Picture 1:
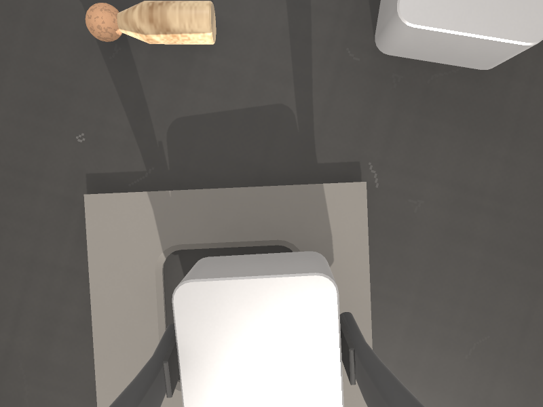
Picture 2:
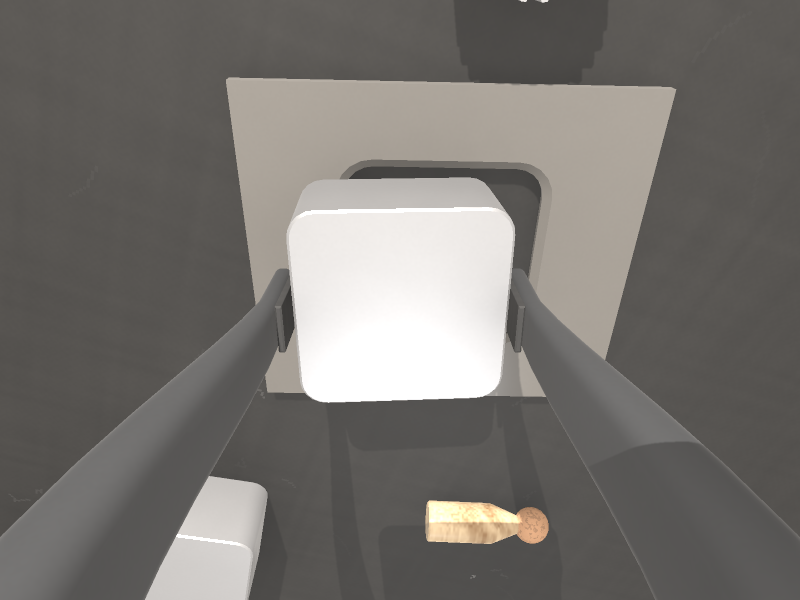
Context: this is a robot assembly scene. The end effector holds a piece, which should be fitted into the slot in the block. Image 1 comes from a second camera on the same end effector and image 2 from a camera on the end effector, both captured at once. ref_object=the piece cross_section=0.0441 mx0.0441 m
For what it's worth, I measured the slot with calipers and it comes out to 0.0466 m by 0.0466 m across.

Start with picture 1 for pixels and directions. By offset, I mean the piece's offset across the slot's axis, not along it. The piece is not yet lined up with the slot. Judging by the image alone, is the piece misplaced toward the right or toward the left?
Toward the right
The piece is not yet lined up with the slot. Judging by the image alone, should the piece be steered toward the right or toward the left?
Toward the left
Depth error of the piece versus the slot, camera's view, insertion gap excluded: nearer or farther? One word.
nearer
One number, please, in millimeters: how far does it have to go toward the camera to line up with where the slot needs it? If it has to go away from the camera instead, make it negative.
-2.1 mm
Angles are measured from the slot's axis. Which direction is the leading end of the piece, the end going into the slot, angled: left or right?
right
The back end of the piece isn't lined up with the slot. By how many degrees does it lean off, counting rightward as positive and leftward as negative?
-2°
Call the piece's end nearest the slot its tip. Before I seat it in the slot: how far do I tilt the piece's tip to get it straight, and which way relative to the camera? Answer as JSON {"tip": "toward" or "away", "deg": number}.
{"tip": "away", "deg": 6}
